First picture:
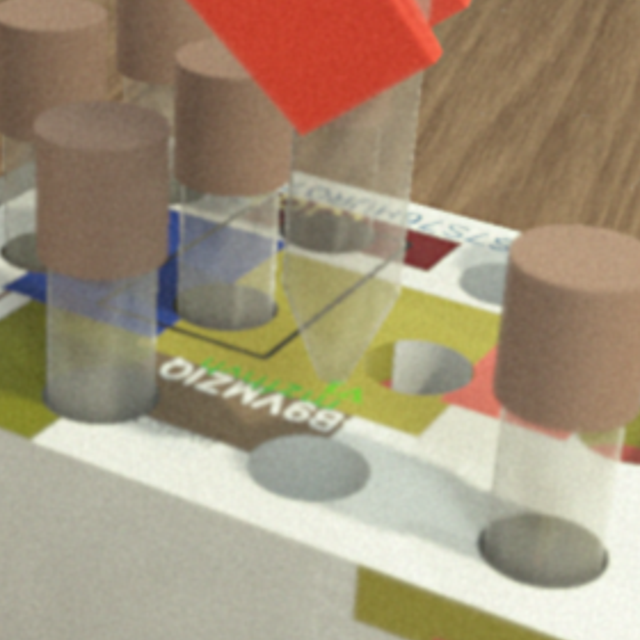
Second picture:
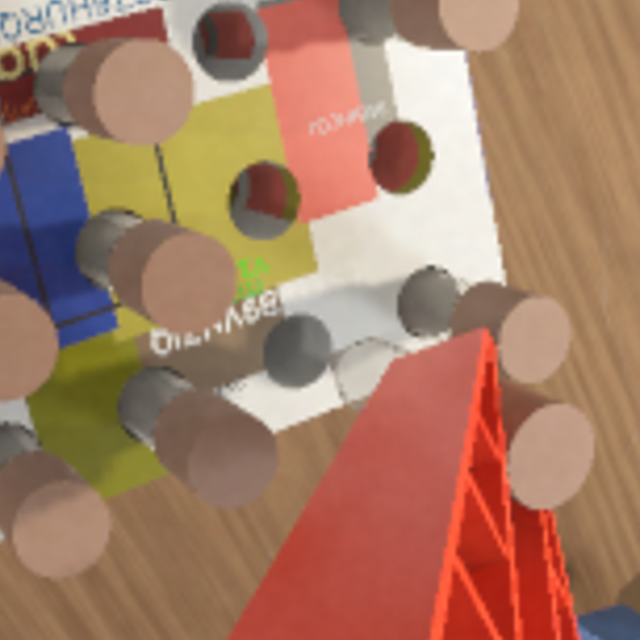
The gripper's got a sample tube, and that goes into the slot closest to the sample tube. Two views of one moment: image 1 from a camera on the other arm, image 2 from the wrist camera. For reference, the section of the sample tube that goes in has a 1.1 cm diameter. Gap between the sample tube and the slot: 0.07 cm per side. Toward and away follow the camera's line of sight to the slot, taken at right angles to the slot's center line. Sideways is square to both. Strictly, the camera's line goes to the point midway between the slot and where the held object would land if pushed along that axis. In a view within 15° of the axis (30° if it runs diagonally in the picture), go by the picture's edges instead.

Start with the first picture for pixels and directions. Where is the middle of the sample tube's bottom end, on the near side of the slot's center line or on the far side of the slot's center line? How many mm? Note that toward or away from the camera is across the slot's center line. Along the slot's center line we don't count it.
0.3 mm to the near side

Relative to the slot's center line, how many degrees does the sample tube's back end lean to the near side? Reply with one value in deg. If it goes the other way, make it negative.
0

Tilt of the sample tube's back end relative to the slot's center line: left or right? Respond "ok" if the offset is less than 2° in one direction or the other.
ok

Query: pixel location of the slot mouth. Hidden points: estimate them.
[308, 468]

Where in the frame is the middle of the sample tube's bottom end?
[332, 376]

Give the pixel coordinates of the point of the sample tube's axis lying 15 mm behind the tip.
[345, 236]

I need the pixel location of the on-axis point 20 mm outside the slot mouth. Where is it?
[321, 288]

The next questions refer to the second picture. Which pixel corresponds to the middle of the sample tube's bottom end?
[337, 359]

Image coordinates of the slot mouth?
[297, 351]

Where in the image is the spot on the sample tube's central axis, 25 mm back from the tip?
[422, 398]

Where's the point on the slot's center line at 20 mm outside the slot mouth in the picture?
[357, 380]

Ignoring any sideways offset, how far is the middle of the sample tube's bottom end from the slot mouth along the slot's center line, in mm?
10.7 mm

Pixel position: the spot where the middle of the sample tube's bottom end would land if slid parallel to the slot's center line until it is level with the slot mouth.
[306, 345]

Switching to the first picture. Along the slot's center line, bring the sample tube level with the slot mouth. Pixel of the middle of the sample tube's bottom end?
[325, 470]
